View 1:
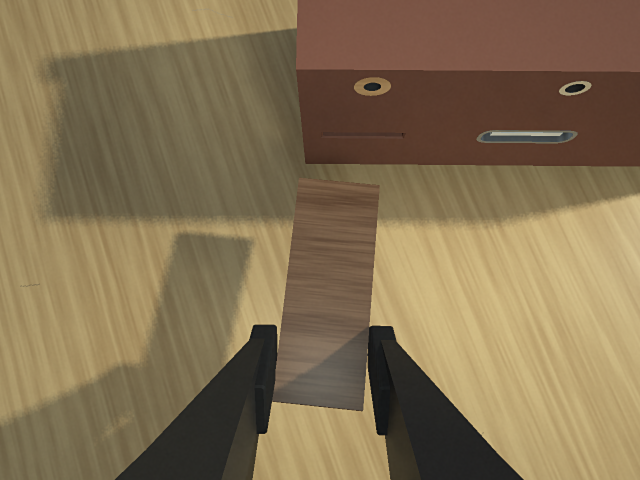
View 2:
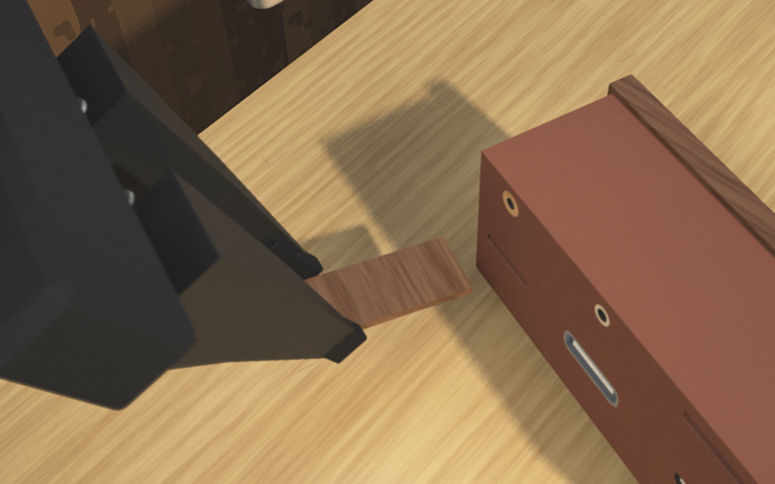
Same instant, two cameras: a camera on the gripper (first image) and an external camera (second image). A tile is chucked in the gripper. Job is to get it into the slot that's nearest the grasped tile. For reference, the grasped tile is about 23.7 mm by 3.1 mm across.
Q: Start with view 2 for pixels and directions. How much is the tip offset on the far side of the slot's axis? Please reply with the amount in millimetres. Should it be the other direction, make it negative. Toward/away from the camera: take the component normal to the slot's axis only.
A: 4.2

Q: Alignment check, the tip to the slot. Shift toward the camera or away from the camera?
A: toward

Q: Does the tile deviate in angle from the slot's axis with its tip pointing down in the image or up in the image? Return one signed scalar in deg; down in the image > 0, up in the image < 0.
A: 7

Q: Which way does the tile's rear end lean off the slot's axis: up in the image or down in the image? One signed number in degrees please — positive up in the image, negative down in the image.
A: 7
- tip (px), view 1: [339, 183]
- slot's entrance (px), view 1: [362, 135]
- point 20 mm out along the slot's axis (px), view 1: [363, 200]
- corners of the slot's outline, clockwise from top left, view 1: [322, 132], [403, 133], [402, 138], [322, 137]
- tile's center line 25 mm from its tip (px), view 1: [331, 265]
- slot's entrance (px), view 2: [505, 259]
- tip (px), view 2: [457, 264]
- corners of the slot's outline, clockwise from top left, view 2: [487, 232], [525, 281], [525, 287], [486, 238]
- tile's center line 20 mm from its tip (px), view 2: [403, 281]
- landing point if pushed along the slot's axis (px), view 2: [494, 246]
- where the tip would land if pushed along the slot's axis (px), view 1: [339, 136]

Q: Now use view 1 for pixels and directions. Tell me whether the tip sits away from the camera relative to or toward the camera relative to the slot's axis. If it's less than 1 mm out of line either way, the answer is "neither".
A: neither
